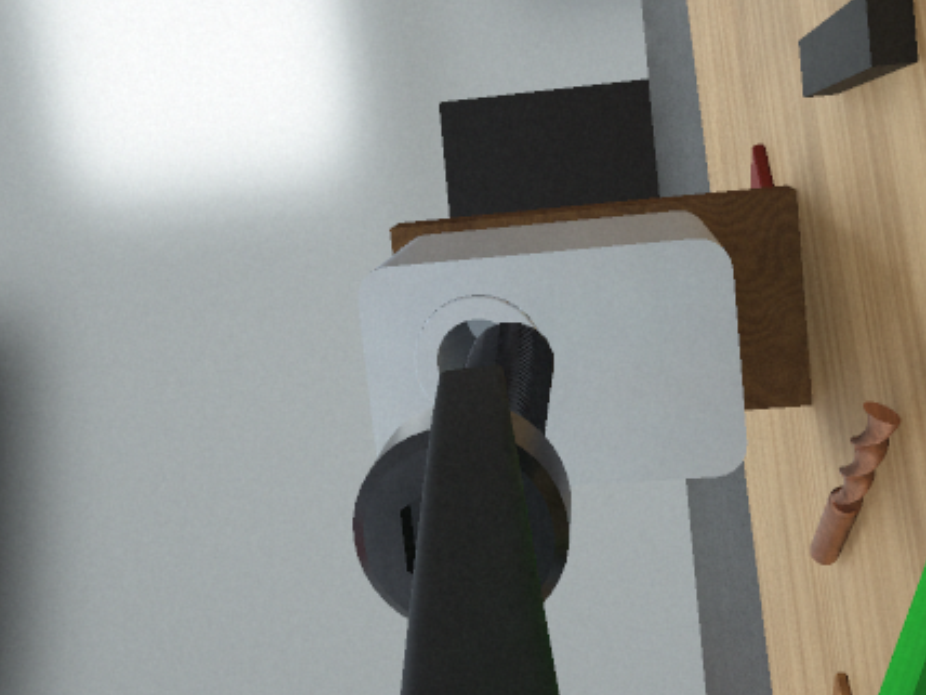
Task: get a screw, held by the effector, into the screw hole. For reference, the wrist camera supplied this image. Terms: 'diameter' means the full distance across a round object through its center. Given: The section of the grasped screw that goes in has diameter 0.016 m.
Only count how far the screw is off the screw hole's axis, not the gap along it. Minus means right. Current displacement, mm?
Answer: -7.9 mm
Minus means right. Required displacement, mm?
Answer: 7.9 mm
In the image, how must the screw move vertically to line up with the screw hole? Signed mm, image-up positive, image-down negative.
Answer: -4.3 mm
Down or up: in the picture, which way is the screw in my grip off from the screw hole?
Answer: up
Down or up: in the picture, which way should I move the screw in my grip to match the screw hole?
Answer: down
